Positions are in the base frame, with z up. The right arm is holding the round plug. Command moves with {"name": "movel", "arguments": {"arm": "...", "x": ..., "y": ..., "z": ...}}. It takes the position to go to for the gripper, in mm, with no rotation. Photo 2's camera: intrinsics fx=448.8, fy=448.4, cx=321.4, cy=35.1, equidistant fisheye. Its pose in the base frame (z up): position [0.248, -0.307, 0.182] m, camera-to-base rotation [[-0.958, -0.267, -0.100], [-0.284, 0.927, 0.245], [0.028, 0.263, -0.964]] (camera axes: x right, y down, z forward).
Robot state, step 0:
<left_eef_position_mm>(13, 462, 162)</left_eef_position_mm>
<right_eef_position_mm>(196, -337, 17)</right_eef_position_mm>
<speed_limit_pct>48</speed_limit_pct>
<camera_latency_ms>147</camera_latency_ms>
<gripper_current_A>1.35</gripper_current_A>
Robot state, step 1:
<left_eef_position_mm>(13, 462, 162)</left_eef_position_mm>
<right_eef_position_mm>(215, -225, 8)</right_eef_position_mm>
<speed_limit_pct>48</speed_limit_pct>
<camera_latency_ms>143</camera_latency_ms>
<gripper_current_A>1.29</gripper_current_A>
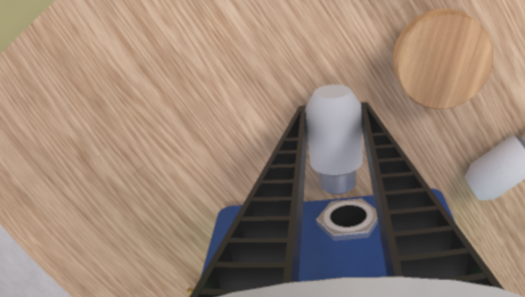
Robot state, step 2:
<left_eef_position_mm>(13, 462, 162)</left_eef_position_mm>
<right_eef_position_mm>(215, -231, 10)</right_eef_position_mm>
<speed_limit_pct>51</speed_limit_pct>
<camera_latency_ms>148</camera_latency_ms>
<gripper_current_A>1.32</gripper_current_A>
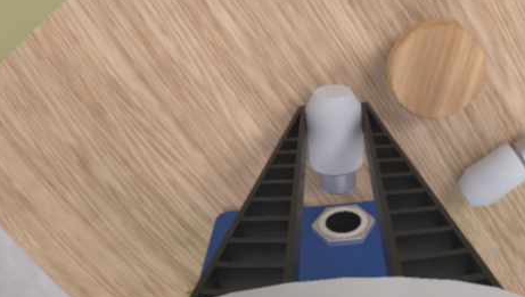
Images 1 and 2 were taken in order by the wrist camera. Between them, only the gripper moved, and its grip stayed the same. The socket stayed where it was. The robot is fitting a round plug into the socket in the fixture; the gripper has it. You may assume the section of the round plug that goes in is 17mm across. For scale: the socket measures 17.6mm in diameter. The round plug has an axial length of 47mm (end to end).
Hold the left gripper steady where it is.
{"name": "movel", "arguments": {"arm": "left", "x": 13, "y": 462, "z": 162}}
